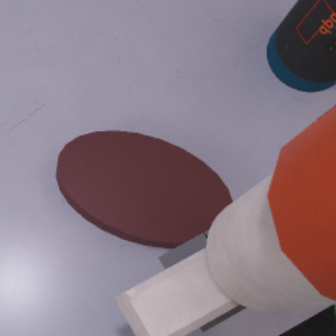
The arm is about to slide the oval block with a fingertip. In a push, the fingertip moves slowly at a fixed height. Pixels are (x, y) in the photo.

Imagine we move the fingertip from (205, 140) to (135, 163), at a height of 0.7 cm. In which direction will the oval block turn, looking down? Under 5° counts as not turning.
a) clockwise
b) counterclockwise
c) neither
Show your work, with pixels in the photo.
In the photo, it goes mostly left.
The center of mass is at (141, 189).
The push's line passes above the center of mass.
Pushing left, above the center of mass, turns it counterclockwise.
Answer: b
